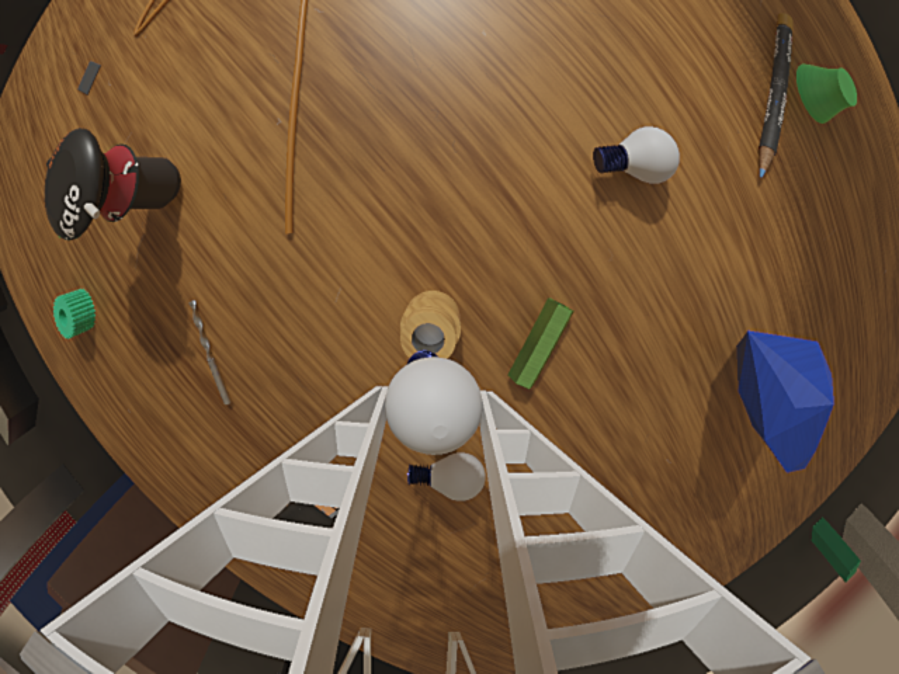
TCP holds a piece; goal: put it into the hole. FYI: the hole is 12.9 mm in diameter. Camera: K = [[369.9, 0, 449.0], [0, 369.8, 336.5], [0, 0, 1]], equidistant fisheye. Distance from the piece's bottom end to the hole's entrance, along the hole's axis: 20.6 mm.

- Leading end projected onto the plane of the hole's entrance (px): (428, 345)
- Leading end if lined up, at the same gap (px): (423, 359)
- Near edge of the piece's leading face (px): (427, 350)
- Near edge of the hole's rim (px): (431, 323)
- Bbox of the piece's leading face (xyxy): [406, 349, 441, 381]

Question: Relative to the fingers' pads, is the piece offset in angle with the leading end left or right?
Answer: Left
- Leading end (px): (424, 366)
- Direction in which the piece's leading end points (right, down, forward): [-0.16, -0.31, 0.94]

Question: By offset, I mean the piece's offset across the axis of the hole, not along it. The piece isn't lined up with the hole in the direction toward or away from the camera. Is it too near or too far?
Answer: Too far

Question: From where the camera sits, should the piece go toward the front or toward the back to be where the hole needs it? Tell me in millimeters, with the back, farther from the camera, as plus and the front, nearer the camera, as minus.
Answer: -2.3 mm
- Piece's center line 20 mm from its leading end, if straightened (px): (418, 393)

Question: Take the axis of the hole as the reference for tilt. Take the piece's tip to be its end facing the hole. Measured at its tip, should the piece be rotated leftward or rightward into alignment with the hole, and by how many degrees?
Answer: Rightward, 10°
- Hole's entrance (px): (428, 339)
